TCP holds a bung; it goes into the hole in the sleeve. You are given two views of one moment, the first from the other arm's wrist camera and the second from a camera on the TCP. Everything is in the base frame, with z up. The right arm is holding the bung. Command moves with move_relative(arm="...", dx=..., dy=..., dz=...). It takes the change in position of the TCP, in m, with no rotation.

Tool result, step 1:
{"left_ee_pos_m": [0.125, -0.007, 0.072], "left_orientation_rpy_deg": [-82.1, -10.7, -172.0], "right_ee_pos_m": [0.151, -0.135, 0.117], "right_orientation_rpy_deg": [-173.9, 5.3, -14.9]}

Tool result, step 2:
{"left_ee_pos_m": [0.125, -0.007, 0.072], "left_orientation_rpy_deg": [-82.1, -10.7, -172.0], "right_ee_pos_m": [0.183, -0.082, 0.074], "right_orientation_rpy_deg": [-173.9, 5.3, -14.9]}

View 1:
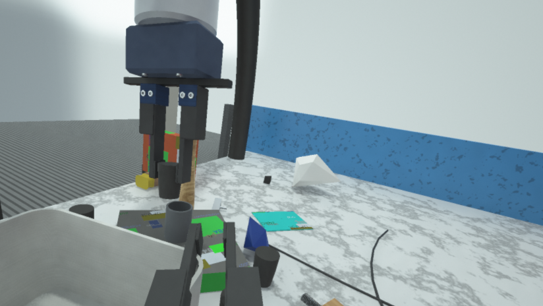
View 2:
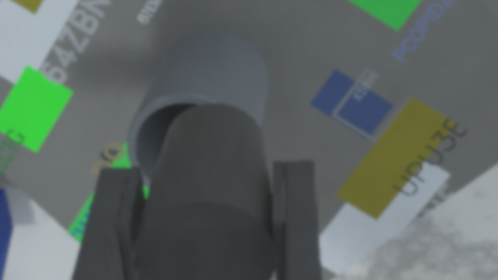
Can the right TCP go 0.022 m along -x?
move_relative(arm="right", dx=-0.022, dy=0.000, dz=0.000)
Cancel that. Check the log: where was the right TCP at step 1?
[0.151, -0.135, 0.117]
